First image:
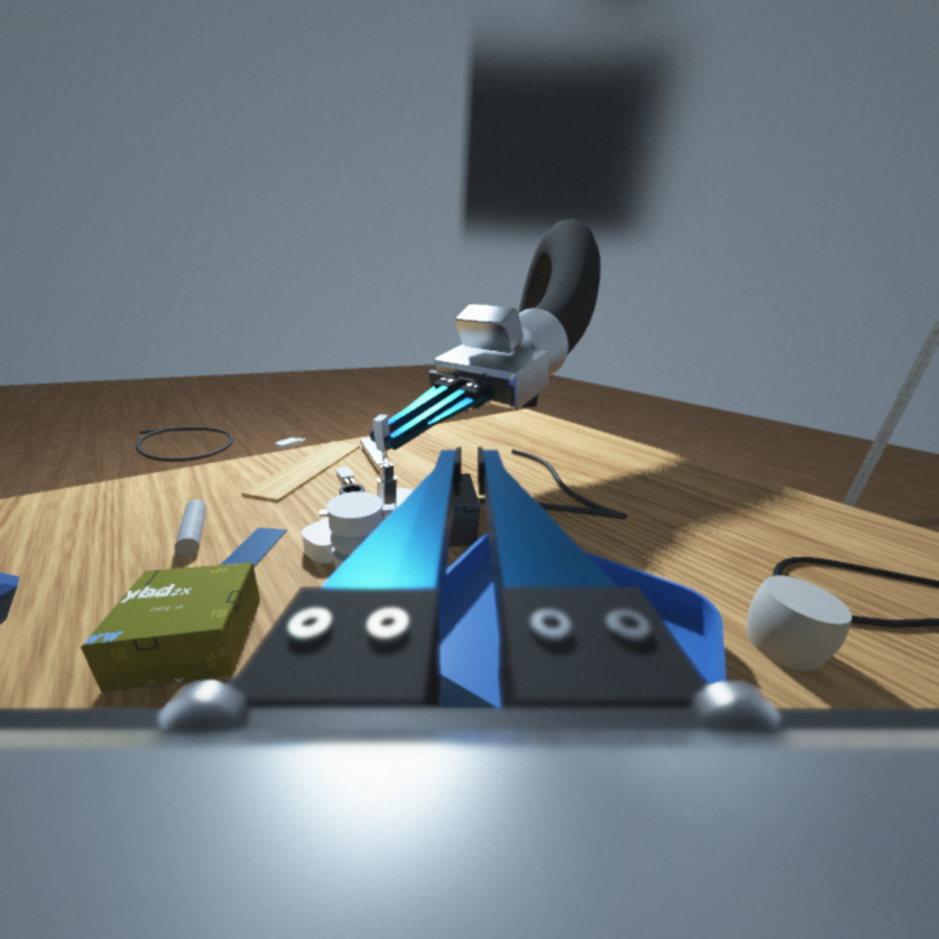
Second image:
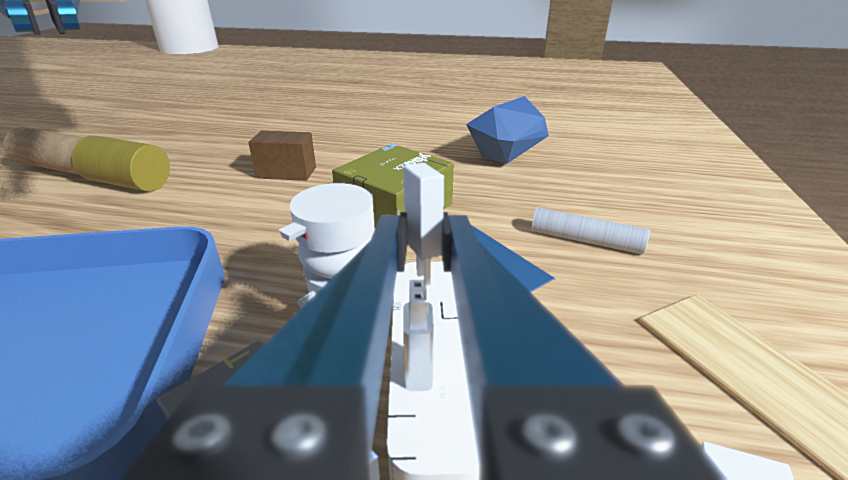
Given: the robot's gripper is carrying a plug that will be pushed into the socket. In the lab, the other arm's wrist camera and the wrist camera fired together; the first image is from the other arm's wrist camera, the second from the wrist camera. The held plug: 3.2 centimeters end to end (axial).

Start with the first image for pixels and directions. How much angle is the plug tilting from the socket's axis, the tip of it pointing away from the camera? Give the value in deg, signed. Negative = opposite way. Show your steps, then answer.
If it were straight, the plug would be seen about 68° from end-on
It's seen about 64° from end-on
Its top leans 68 - 64 = 4° nearer to the camera, so its tip points further from the camera
Answer: 4

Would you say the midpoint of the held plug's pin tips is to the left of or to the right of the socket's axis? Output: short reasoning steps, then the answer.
Tip at (385, 460), socket at (386, 465)
Gap along the axis ≈ 3.7 mm
Pushed straight in, it lands at (385, 464)
Its miss has a component of 1.4 px to the left
Scale that way ≈ 1.4 px/mm
Offset = 1.4 / 1.4 = 1.0 mm
Answer: Left

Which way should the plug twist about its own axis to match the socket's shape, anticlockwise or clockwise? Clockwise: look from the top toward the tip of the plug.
Clockwise

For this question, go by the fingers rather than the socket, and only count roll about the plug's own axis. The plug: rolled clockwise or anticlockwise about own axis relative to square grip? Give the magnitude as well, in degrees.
Anticlockwise, 25°

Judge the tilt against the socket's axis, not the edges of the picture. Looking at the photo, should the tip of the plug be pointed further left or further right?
It should be pointed further left.

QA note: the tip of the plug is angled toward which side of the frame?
Right

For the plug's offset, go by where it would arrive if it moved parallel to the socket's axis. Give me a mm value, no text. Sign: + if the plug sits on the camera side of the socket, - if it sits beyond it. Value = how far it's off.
-1.3
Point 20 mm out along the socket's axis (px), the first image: (386, 439)
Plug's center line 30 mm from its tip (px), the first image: (380, 421)
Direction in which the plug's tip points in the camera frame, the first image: [-0.01, 0.88, 0.47]
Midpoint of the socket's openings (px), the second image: (417, 289)
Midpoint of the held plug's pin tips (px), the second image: (423, 279)
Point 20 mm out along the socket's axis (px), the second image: (417, 230)
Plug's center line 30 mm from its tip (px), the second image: (422, 179)
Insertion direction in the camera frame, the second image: [0.00, 0.84, 0.55]
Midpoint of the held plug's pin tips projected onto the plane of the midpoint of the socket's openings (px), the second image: (423, 289)
